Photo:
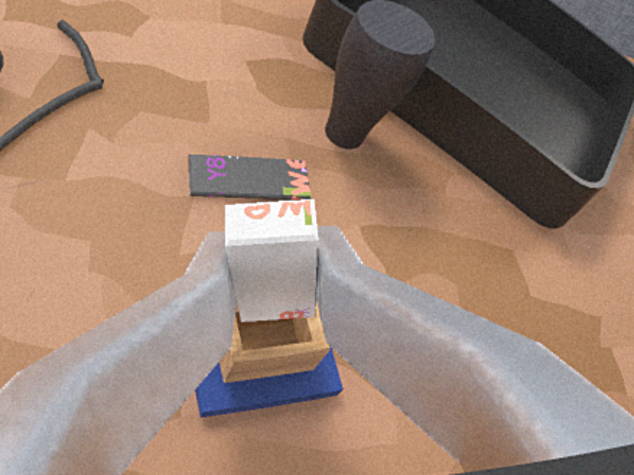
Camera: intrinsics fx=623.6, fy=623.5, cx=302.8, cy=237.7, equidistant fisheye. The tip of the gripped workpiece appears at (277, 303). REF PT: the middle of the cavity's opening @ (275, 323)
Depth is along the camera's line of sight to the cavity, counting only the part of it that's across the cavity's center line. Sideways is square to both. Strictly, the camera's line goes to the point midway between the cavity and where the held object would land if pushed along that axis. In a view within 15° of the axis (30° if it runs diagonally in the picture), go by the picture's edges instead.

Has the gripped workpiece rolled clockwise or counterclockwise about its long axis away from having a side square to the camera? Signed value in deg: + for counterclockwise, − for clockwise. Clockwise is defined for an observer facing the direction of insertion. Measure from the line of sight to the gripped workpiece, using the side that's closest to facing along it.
-1

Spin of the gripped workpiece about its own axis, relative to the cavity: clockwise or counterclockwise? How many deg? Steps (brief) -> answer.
Across its leading end, its midline runs from (244, 305) to (310, 300)
Matched to the cavity, that would run from (245, 310) to (309, 295)
So it's rolled about 10° clockwise
=> clockwise, 10°

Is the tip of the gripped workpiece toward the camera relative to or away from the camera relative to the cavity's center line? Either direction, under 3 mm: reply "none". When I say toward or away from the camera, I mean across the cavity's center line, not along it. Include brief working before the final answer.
Leading end at (277, 303), cavity at (275, 323)
Gap along the axis ≈ 12.5 mm
Pushed straight in, it lands at (266, 323)
Its miss has a component of 4.2 px toward the camera
Scale that way ≈ 3.37 px/mm
Offset = 4.2 / 3.37 = 1.2 mm
=> none

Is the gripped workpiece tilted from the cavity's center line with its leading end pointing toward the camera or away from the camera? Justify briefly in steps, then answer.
Leading end at (277, 303)
30 mm back along its center line: (271, 237)
If it were straight, that would be at (311, 239)
The difference has a component of 13.8 px toward the camera
At about 4.01 px/mm, that's 13.8 / 4.01 = 3.4 mm
Its tail end leans asin(3.4 / 30) = 7° that way, so its leading end points away from the camera
=> away
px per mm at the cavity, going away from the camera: 3.4
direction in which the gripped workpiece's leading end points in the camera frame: [0.00, 0.53, 0.85]
